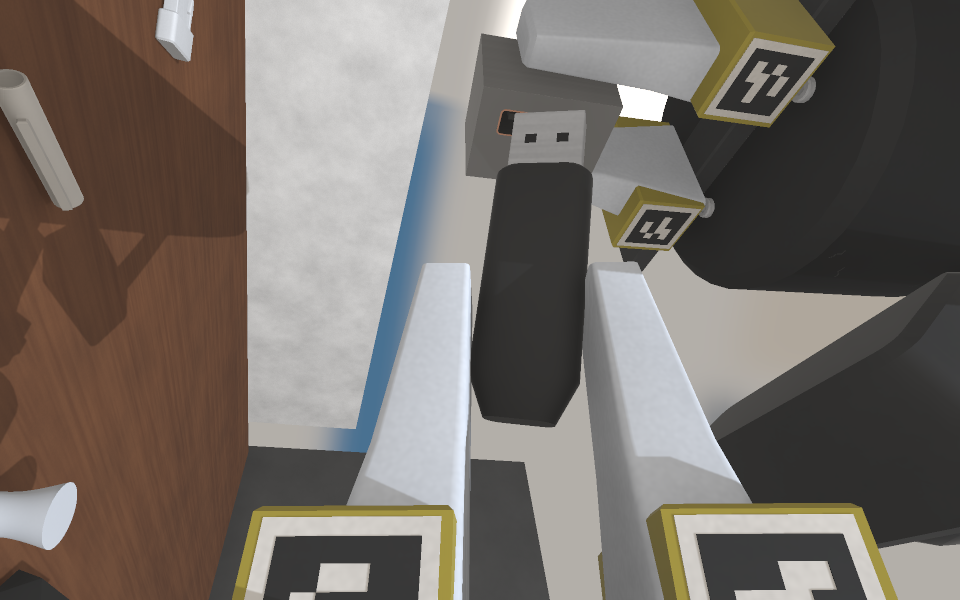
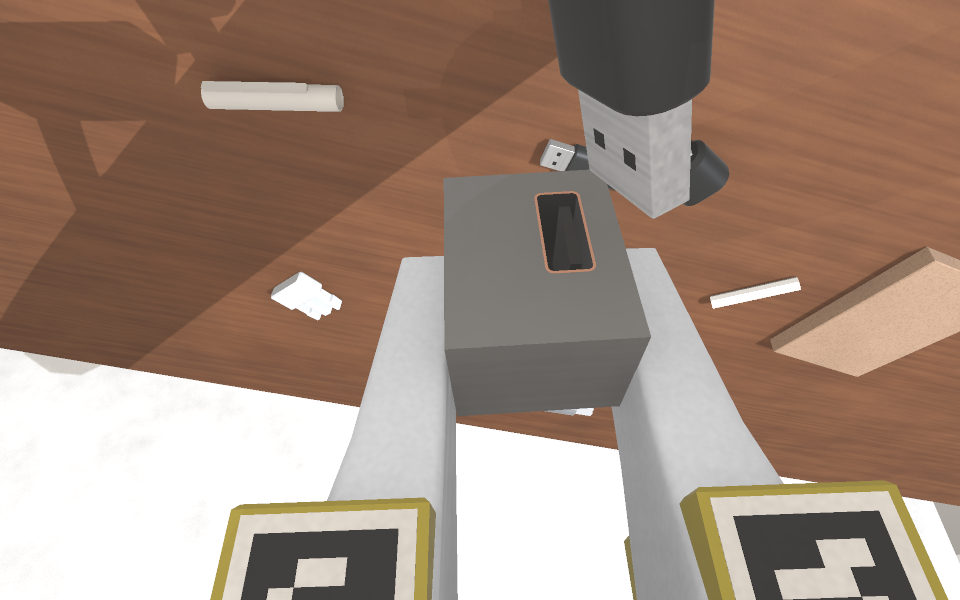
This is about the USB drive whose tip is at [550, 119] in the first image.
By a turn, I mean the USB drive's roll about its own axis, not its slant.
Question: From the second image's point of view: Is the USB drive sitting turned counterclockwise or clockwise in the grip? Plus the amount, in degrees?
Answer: counterclockwise, 12 deg
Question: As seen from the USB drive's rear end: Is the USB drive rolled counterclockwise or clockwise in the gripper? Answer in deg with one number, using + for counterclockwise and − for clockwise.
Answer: 12
